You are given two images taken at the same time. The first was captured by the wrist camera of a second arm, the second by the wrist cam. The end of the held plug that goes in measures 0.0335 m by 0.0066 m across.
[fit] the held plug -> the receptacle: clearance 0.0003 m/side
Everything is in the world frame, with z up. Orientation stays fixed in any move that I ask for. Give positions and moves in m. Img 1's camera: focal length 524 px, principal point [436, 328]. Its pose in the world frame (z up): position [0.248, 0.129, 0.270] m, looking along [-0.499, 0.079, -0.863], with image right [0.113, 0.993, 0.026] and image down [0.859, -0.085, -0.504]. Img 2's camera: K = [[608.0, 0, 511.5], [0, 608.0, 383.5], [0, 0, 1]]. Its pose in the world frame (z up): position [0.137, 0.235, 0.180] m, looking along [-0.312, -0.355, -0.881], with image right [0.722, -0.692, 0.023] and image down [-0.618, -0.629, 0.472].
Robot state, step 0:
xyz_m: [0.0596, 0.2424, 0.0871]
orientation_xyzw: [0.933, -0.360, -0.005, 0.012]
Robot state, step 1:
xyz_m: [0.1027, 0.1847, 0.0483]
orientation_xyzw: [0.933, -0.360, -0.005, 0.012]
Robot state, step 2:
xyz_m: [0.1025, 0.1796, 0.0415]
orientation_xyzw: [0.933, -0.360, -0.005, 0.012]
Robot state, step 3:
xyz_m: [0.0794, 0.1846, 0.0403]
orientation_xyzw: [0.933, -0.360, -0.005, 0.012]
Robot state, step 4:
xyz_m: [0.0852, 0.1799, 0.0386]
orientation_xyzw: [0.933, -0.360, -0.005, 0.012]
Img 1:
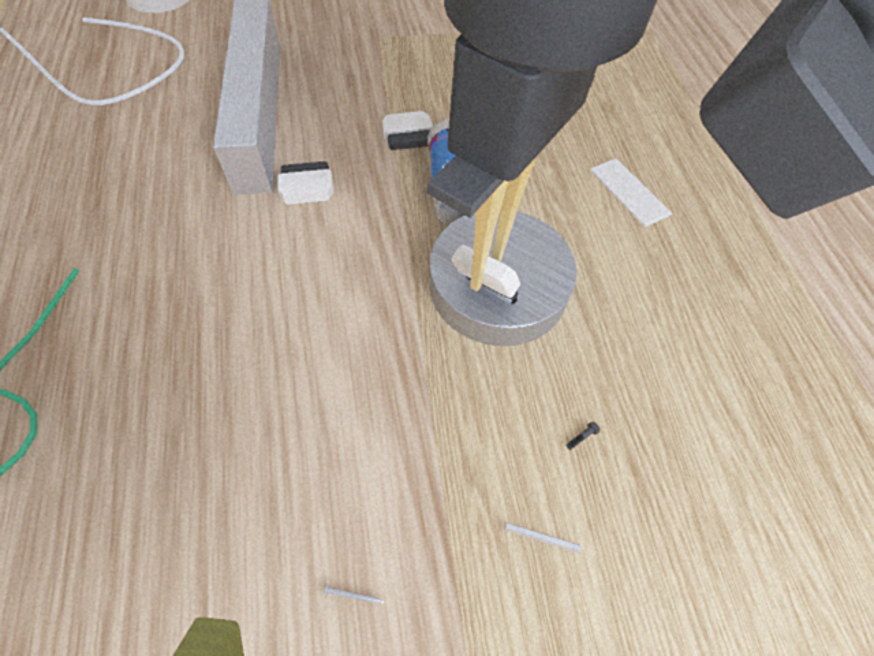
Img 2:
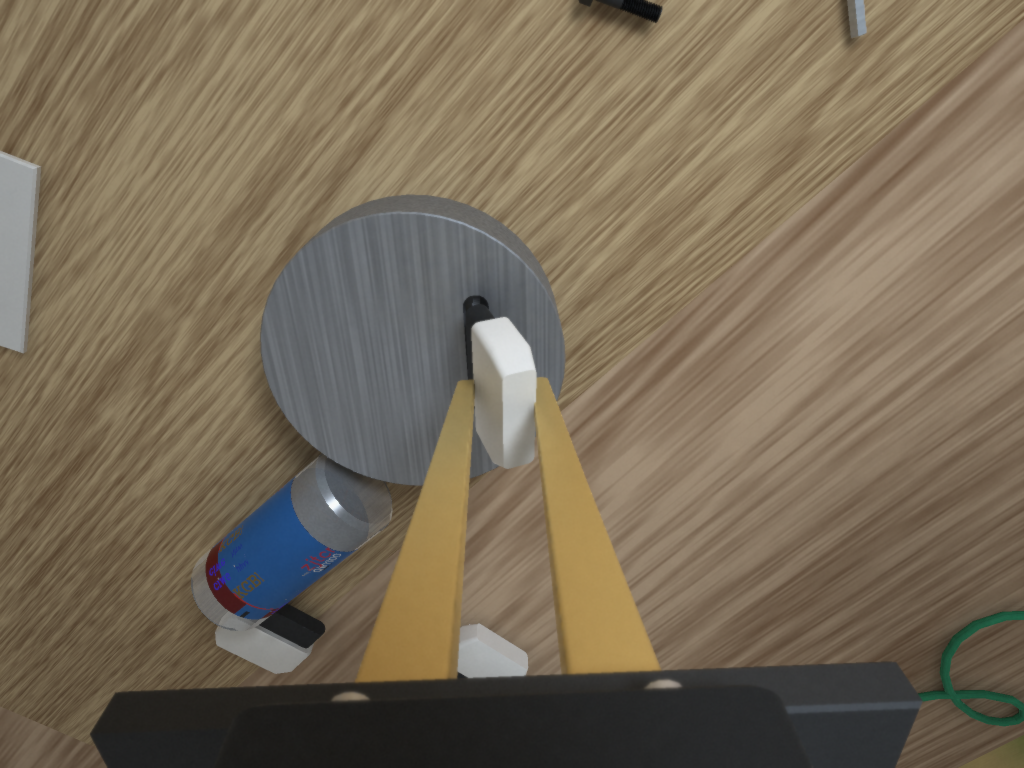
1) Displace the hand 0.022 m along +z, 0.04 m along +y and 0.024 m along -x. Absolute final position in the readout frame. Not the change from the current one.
[0.0612, 0.2199, 0.0606]
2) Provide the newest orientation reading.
[0.933, -0.360, -0.005, 0.012]
